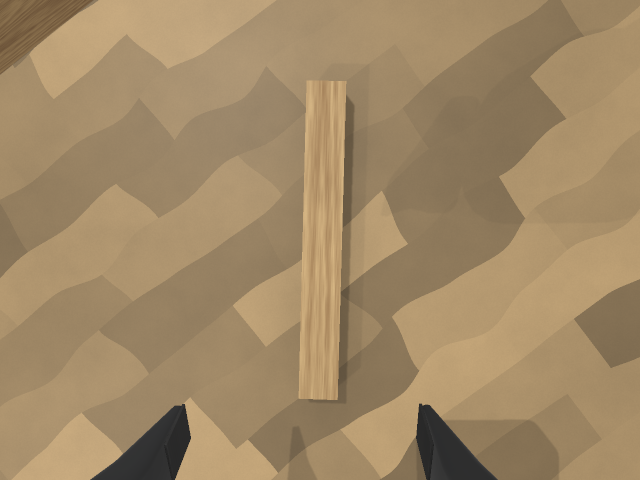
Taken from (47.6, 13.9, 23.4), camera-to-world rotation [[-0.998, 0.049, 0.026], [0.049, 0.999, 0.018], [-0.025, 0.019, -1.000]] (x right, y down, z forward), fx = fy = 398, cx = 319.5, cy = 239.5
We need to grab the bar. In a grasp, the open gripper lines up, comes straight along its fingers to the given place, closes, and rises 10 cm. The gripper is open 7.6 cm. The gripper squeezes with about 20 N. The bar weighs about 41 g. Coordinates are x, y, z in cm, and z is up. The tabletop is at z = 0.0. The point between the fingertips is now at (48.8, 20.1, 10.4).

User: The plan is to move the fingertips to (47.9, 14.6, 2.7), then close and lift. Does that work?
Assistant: No.

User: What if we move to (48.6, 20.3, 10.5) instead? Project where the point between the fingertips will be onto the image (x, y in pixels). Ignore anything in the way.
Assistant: (309, 428)

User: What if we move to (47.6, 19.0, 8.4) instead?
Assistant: (336, 366)
